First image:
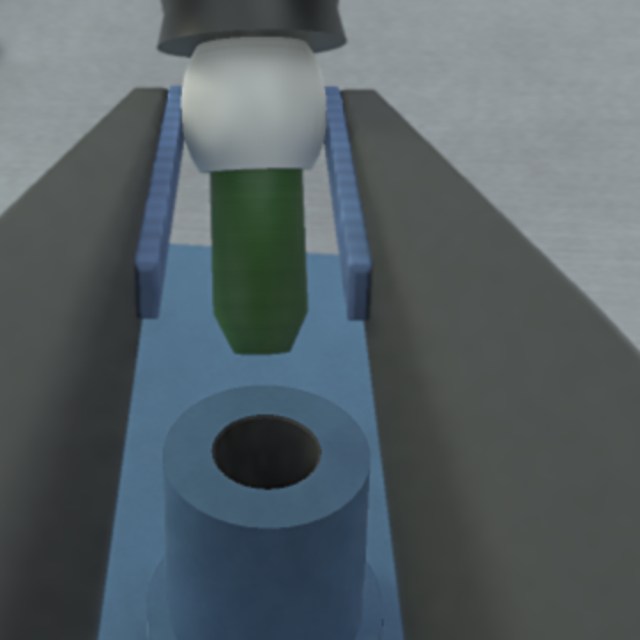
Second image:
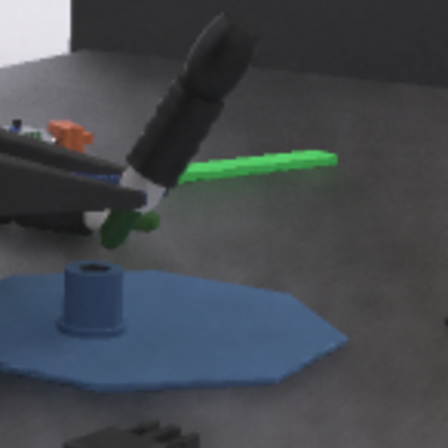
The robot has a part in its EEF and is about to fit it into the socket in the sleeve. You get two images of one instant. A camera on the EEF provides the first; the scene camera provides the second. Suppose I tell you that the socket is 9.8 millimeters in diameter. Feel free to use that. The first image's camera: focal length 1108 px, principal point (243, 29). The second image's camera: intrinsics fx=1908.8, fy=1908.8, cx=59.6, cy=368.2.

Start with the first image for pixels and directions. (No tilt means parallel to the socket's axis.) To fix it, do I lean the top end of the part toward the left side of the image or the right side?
Right side

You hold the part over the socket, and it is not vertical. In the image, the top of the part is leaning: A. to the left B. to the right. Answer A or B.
A

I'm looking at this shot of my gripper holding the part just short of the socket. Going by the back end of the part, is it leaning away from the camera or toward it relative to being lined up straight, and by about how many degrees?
Away from the camera, 29°

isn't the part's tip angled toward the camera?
yes

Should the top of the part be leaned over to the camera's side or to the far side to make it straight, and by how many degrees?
To the camera's side, 29 degrees.

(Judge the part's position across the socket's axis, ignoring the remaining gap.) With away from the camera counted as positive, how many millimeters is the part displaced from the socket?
3.8 mm

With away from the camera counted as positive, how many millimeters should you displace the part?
-3.8 mm
